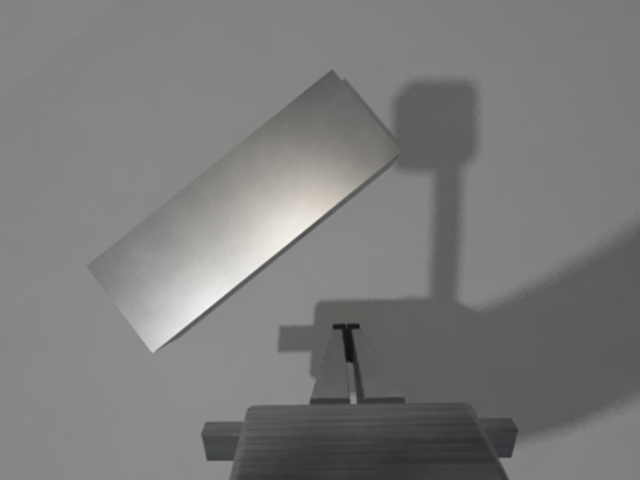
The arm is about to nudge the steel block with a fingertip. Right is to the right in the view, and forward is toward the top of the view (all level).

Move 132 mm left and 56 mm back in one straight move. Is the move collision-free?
Yes

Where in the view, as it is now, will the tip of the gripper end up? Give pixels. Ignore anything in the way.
[106, 432]
